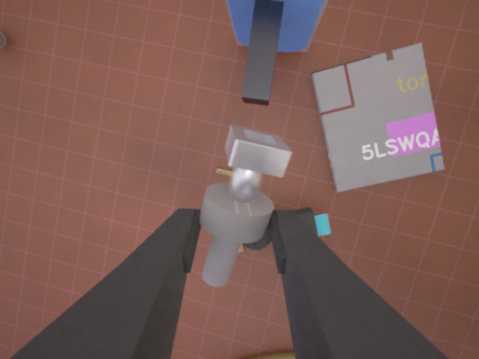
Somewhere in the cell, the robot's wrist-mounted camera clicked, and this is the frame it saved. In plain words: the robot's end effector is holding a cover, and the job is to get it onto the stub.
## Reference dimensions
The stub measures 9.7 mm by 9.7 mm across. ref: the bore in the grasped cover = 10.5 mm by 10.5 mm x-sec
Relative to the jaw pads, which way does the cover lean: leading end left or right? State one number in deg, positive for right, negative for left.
14.3

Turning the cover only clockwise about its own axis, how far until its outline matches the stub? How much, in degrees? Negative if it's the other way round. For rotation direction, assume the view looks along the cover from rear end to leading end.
-16.3

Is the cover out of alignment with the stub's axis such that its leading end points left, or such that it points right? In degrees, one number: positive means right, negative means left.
8.7

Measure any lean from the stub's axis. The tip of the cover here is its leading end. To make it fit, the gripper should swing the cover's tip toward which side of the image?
Left

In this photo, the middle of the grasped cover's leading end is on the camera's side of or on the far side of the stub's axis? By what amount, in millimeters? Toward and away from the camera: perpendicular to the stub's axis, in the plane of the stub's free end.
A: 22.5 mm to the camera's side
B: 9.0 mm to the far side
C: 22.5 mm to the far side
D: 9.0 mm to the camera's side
D

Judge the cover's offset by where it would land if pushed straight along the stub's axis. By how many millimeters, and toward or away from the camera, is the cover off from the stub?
9.0 mm toward the camera.

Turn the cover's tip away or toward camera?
away

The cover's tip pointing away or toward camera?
toward
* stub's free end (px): (255, 101)
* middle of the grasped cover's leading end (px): (259, 137)
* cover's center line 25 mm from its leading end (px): (240, 198)
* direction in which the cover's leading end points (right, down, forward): [0.27, -0.87, -0.41]
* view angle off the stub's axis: 78.4 deg
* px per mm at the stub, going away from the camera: 0.6
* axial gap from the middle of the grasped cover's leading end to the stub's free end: 13.2 mm
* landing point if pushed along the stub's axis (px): (265, 97)
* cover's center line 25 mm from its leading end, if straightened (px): (249, 208)
